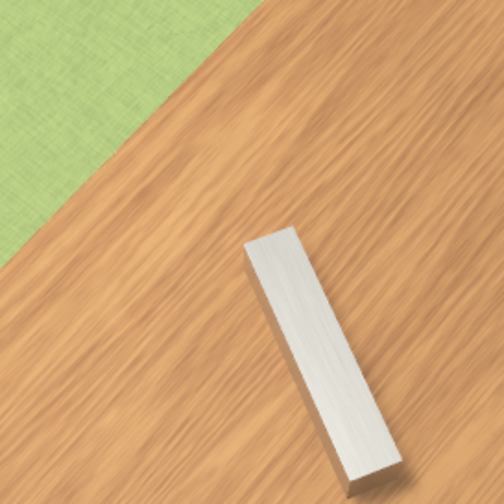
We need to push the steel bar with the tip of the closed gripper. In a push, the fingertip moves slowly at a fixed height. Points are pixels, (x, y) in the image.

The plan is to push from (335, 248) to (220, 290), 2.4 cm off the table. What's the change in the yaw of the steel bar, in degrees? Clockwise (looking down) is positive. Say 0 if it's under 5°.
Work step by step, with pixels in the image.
In the image, it goes mostly left.
The center of mass is at (319, 360). Projected to the push's height, it's at (320, 353).
The push's line passes above the center of mass.
Pushing left, above the center of mass, turns it counterclockwise.
Answer: -35
